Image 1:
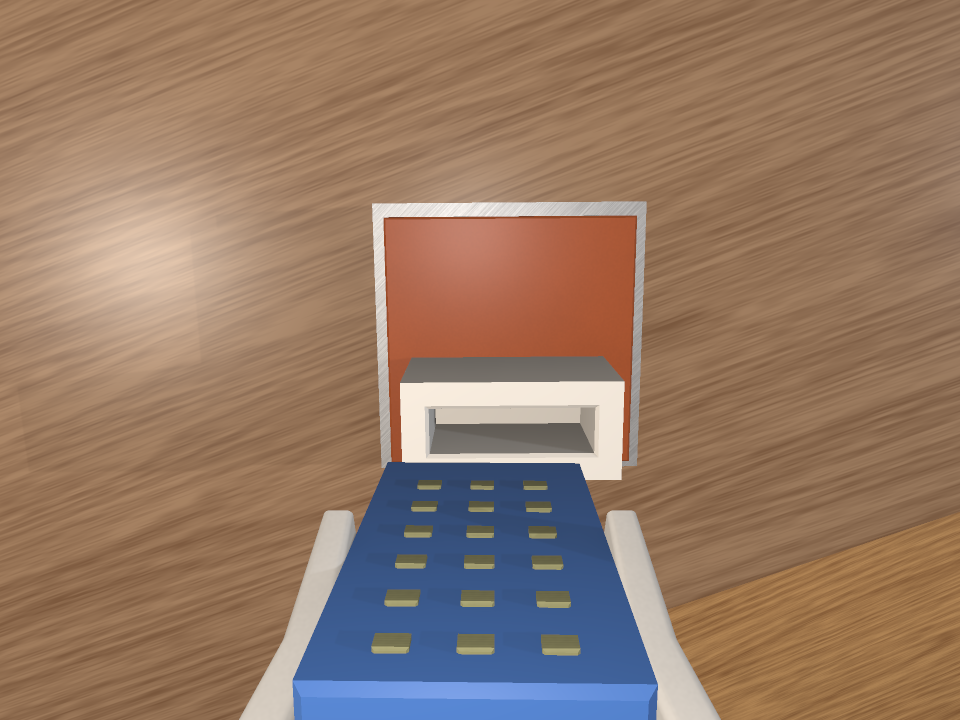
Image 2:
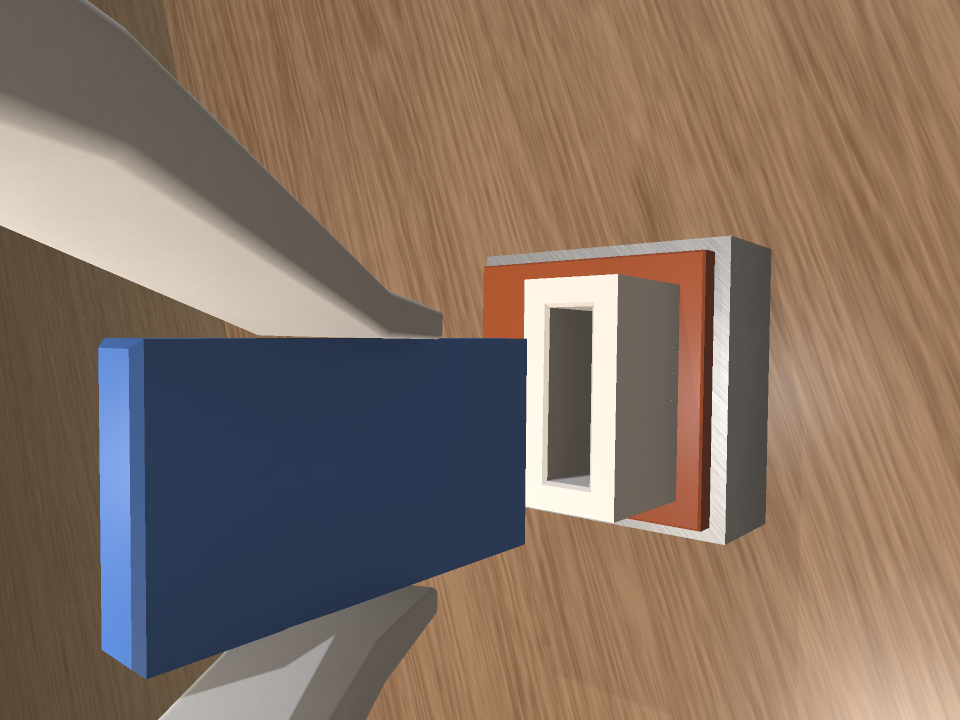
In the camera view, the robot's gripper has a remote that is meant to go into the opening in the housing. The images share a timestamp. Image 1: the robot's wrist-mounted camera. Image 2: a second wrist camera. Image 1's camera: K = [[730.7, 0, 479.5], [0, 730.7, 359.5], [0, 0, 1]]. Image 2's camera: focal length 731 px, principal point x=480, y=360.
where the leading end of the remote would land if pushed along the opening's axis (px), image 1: x=482, y=445
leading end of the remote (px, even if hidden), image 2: x=508, y=438
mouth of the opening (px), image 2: x=567, y=395
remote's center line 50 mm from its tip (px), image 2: x=329, y=468
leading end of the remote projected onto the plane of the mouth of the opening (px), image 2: x=579, y=428
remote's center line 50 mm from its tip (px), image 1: x=479, y=587
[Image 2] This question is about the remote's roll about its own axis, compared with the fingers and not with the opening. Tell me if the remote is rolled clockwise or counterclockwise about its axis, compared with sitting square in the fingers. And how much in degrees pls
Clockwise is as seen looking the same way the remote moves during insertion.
0°
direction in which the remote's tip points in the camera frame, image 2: [0.65, -0.02, 0.76]
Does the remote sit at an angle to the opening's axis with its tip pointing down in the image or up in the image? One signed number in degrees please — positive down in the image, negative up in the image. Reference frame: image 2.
-1
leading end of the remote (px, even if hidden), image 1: x=483, y=484
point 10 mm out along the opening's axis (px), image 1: x=513, y=443
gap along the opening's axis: 30.1 mm
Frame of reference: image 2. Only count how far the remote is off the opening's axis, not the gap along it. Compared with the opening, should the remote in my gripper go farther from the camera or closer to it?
It should go farther from the camera.
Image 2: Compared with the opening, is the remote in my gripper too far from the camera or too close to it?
It's too close to the camera.
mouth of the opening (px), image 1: x=512, y=432
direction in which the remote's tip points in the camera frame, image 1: [0.02, -0.19, 0.98]
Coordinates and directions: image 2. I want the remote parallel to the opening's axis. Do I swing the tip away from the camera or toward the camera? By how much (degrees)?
away, 1°
